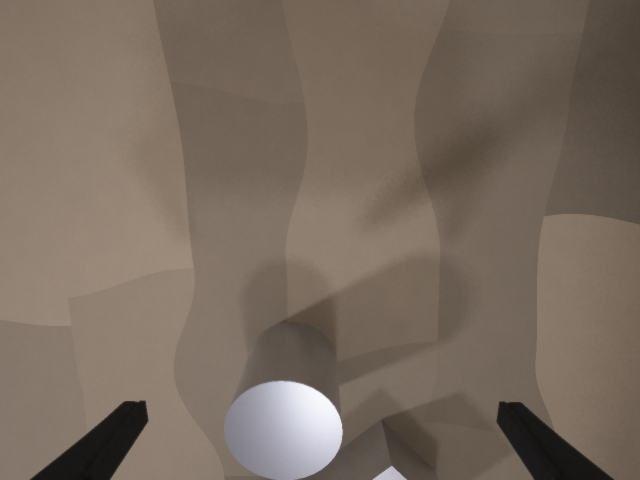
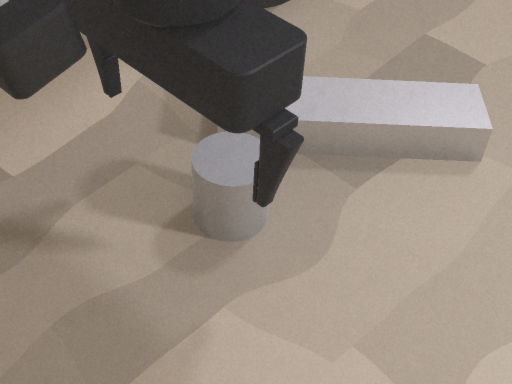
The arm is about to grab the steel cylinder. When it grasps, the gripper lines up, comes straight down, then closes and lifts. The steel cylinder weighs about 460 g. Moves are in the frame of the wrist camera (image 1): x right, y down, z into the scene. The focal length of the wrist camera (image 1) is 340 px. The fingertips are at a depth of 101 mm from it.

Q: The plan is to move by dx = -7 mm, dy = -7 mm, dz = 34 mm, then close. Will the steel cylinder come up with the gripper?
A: No.
